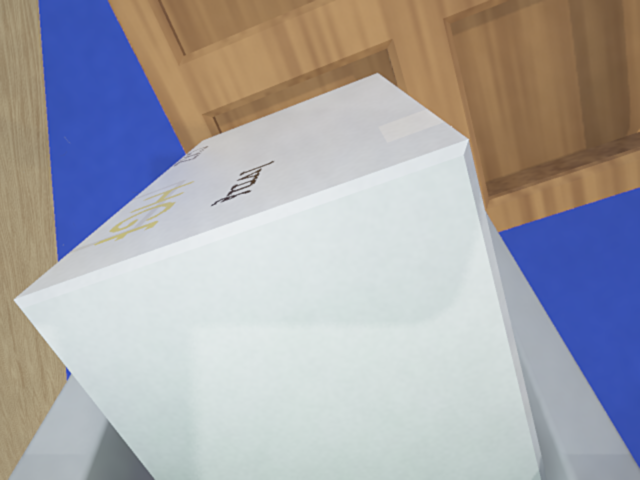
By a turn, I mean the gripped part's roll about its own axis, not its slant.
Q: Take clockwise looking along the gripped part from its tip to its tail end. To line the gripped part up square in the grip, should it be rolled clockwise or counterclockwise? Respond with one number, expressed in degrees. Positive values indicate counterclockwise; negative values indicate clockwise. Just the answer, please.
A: 20.2
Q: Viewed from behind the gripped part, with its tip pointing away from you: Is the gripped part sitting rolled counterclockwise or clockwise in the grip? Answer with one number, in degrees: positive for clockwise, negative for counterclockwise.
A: -20.2
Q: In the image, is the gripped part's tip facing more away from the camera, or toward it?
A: Away
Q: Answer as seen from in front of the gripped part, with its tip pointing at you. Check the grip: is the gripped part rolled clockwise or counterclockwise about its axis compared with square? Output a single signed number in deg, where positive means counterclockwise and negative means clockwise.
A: -20.2
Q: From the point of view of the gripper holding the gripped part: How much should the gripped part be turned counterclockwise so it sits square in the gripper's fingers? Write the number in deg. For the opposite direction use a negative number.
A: -20.2
